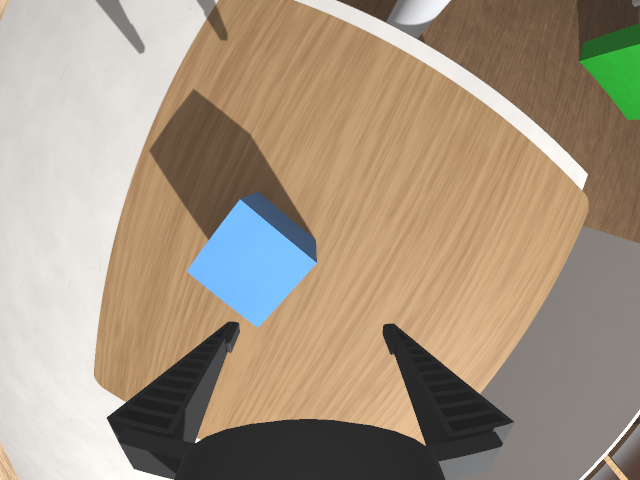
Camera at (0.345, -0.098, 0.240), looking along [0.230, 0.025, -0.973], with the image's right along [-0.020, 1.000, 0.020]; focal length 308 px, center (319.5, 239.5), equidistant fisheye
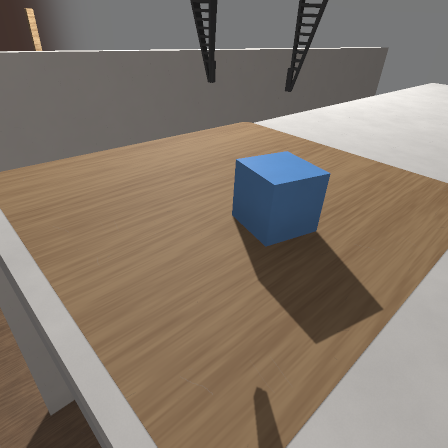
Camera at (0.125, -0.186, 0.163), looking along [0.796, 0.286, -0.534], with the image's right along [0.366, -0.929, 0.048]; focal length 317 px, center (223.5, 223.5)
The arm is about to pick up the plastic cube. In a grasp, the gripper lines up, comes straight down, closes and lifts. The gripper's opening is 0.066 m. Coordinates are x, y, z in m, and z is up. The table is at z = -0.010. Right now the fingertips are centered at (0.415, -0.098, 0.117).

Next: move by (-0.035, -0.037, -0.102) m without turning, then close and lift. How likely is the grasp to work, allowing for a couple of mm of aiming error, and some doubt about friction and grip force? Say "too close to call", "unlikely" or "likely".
unlikely

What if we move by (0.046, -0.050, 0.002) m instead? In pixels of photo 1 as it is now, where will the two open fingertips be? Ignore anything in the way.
(162, 390) and (277, 403)

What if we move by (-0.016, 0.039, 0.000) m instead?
(324, 298) and (462, 295)
